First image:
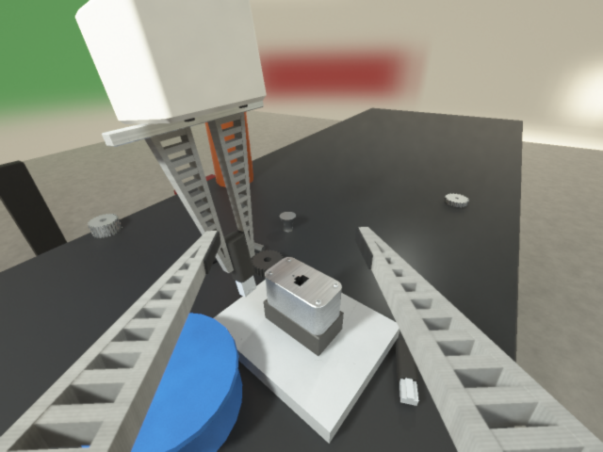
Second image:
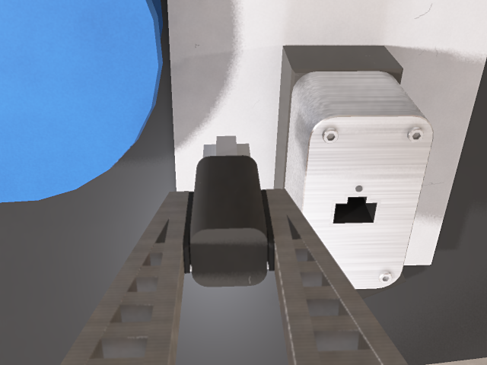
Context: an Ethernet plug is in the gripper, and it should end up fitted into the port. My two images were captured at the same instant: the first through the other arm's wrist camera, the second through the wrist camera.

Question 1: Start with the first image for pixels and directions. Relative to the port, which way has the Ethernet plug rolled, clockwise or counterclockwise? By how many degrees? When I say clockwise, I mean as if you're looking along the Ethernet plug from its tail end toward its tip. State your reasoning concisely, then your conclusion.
Across its tip, its midline runs from x=242, y=296 to x=253, y=286
Matched to the port, that would run from x=242, y=295 to x=253, y=287
So it's rolled about 2° counterclockwise
Final answer: 2° counterclockwise

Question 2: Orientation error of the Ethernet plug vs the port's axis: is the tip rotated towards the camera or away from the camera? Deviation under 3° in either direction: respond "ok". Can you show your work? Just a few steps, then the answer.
If it were straight, the Ethernet plug would be seen about 46° from end-on
It's seen about 51° from end-on
Its tail end leans 51 - 46 = 5° away from the camera, so its tip points towards the camera
Final answer: Towards

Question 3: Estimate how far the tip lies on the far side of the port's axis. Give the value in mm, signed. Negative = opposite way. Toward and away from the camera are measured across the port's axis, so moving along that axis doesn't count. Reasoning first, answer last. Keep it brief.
The first image: tip at x=248, y=291, port at x=301, y=280
The second image: tip at x=226, y=155, port at x=354, y=213
Let g be the gap along the axis, d the offset away from the first image's camera, and s the offset to the right in the first image
s ≈ -42.1 mm
In the first image it looks -7.6 mm out along the axis: 0.73 g + 0.67 d + 0.08 s = -7.6
In the second image it looks -24.8 mm across the axis (right is positive): 0.92 d + 0.38 s = -24.8
Solving: g = 3.0 mm, d = -9.6 mm
Final answer: -9.6

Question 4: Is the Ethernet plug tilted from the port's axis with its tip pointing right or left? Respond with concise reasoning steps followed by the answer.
Tip at x=248, y=291
30 mm back along its center line: x=239, y=259
If it were straight, that would be at x=243, y=260
The difference has a component of 4.8 px left
At about 1.42 px/mm, that's 4.8 / 1.42 = 3.4 mm
Its tail end leans asin(3.4 / 30) = 7° that way, so its tip points right
Final answer: Right
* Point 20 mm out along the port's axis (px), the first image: x=301, y=261
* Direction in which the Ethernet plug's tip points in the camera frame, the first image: [0.14, 0.87, 0.47]
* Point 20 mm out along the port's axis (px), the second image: x=373, y=258
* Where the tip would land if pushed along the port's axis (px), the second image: x=226, y=149
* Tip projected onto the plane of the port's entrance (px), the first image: x=248, y=294

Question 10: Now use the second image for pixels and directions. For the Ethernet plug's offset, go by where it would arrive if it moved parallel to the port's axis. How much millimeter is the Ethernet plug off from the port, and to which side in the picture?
29.7 mm to the left
